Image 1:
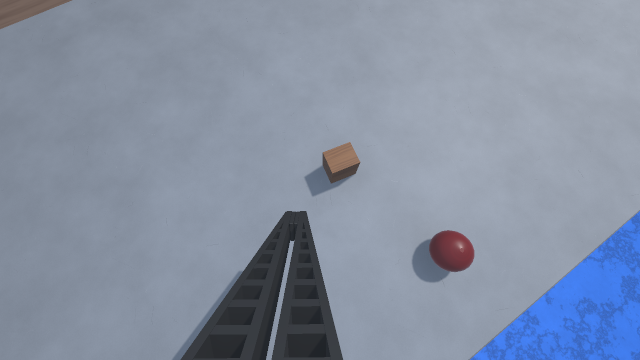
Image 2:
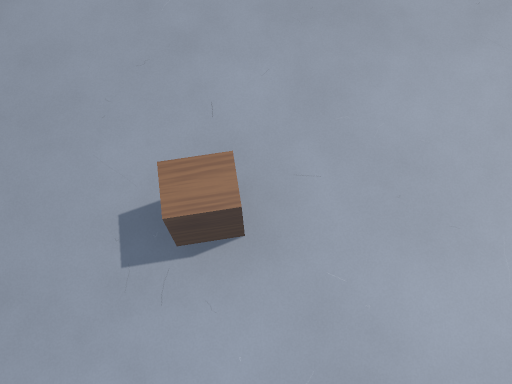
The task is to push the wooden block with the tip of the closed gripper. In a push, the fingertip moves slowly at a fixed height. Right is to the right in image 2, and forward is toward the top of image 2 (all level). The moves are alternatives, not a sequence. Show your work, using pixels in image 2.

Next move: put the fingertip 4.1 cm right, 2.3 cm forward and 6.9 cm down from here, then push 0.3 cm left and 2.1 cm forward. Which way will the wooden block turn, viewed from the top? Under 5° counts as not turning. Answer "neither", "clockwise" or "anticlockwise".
Center of mass: (203, 200)
Path: (179, 282) to (173, 227)
Looking along the push, its line passes 1.3 cm left of the center of mass.
Pushing on the left turns it clockwise.
Answer: clockwise

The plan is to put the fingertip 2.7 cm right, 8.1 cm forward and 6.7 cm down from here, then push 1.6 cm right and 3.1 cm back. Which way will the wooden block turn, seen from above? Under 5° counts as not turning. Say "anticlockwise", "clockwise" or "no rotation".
Center of mass: (203, 200)
Path: (151, 139) to (187, 210)
Looking along the push, its line passes 0.7 cm right of the center of mass.
Pushing on the right turns it counterclockwise.
Answer: anticlockwise

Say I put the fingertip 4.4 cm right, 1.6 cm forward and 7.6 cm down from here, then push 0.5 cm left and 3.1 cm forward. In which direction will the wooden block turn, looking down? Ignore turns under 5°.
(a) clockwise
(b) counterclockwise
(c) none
Center of mass: (203, 200)
Path: (188, 304) to (180, 226)
Looking along the push, its line passes 1.1 cm left of the center of mass.
Pushing on the left turns it clockwise.
Answer: a

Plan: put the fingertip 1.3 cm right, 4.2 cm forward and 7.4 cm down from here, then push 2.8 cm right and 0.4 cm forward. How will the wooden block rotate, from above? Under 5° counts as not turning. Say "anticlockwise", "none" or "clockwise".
Center of mass: (203, 200)
Path: (113, 238) to (186, 227)
Looking along the push, its line passes 0.7 cm right of the center of mass.
Pushing on the right turns it counterclockwise.
Answer: anticlockwise
